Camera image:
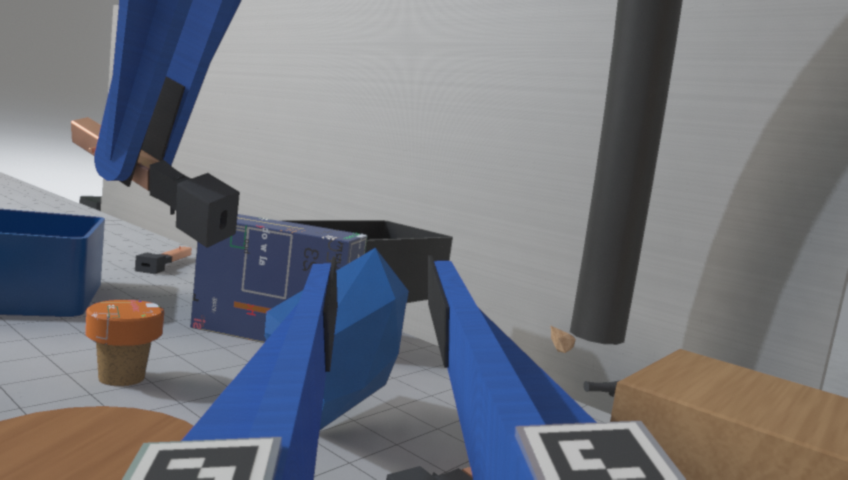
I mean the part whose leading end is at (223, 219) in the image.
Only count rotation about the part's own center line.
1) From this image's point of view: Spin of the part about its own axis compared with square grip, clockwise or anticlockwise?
anticlockwise
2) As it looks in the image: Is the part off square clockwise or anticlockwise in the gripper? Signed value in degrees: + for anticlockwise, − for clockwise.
19
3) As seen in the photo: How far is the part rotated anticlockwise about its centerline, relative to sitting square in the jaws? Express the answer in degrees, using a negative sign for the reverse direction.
19
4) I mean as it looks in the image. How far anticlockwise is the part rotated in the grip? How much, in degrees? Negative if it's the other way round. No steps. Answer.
19
